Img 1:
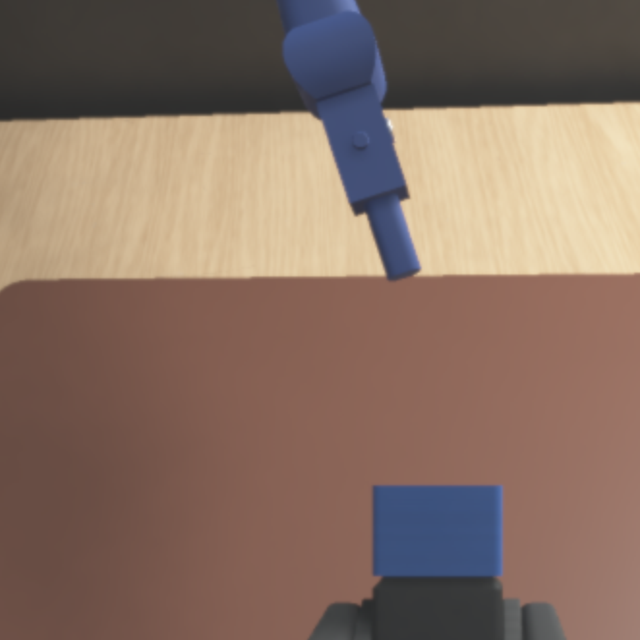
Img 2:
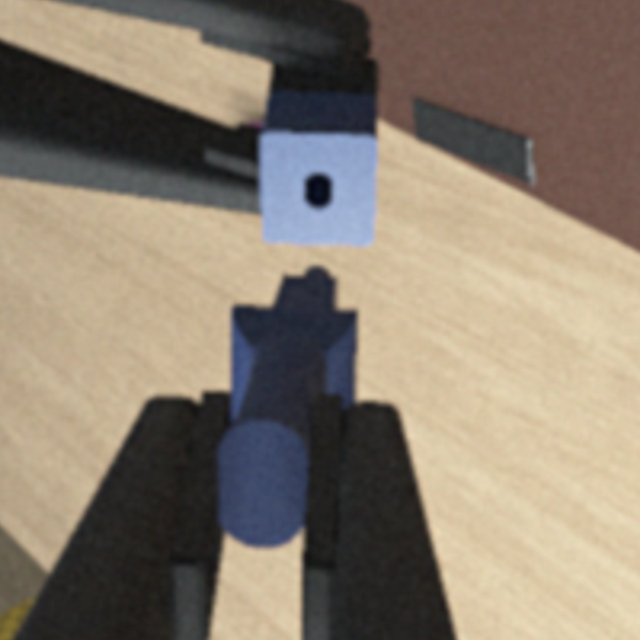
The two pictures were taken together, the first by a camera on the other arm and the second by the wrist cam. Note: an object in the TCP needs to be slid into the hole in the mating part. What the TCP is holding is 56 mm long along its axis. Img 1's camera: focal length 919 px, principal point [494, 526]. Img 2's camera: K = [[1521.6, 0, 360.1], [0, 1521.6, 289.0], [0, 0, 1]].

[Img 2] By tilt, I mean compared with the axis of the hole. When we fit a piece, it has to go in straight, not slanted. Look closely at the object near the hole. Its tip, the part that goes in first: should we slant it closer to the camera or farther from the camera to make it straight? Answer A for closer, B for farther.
A
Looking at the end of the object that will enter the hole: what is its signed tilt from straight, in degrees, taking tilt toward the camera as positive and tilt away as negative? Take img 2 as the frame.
-18.0°
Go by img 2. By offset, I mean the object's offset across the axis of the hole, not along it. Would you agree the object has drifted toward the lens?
Yes
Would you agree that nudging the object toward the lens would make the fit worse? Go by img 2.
Yes
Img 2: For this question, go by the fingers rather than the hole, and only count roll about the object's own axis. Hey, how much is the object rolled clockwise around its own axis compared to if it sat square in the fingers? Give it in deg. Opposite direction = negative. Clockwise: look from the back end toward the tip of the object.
0.3
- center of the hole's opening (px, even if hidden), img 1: [440, 487]
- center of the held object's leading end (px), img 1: [404, 275]
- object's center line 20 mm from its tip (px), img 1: [357, 132]
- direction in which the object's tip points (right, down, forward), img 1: [0.31, 0.95, 0.03]
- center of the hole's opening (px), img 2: [318, 190]
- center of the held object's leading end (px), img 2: [316, 285]
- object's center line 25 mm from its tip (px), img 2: [297, 356]
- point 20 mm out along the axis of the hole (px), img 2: [311, 277]
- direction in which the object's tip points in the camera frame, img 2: [0.05, -0.28, 0.96]
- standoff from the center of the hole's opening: 28.8 mm
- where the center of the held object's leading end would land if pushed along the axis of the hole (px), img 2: [326, 158]
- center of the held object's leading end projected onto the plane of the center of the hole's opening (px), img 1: [404, 488]
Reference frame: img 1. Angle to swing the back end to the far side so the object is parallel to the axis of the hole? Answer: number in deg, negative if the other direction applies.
0.8
